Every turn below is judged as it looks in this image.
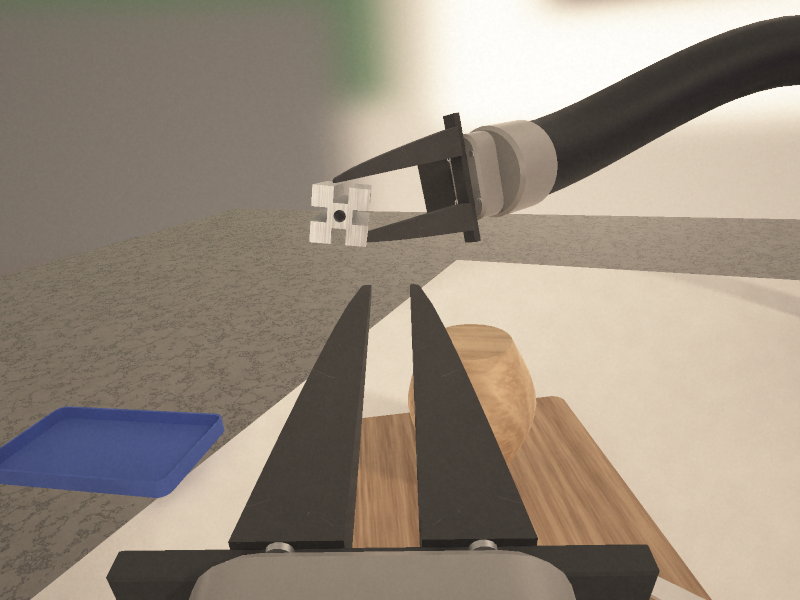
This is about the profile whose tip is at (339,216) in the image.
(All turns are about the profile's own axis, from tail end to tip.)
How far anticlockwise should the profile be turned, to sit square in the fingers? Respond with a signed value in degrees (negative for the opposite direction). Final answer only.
16.9
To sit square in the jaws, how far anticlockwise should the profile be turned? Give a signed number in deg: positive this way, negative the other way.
16.9
